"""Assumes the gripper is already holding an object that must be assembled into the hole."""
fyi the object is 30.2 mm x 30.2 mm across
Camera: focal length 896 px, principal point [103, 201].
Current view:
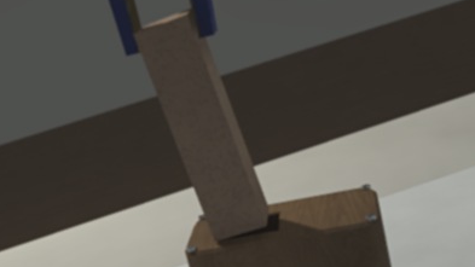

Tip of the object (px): [242, 224]
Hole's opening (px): [252, 225]
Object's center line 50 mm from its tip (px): [211, 144]
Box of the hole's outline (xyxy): [223, 211, 279, 239]
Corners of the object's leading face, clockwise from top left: [219, 222], [268, 207], [266, 226], [214, 241]
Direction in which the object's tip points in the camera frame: [0.38, 0.90, 0.23]
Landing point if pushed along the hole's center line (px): [243, 229]
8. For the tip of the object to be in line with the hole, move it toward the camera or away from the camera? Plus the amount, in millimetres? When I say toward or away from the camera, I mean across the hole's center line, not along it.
Away, 4.1 mm
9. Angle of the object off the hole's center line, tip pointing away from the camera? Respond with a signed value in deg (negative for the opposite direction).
-1
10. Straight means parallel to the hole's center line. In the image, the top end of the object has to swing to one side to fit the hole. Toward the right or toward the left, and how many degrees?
Toward the right, 7°
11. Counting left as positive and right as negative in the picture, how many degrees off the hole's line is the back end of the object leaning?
7°
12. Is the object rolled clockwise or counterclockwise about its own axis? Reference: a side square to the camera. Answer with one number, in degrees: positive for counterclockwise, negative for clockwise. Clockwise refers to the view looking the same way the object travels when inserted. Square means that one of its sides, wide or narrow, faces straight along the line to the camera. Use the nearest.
-11
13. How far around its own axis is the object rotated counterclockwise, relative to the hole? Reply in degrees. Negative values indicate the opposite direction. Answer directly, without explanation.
0
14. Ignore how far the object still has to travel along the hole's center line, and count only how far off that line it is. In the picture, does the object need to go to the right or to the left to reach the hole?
It needs to go to the right.
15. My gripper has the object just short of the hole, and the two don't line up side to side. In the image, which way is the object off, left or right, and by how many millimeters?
Left, 5.2 mm
